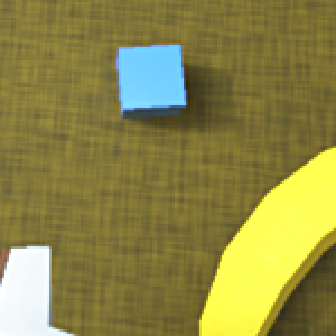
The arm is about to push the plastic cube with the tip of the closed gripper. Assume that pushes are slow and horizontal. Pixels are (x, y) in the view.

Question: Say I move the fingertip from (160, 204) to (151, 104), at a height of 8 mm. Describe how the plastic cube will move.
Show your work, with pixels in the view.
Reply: In the view, it goes mostly up.
The center of mass is at (149, 83).
The push's line passes through the center of mass.
Pushing up, through the center of mass, slides it with almost no turn.
Answer: It slides along with almost no turn.
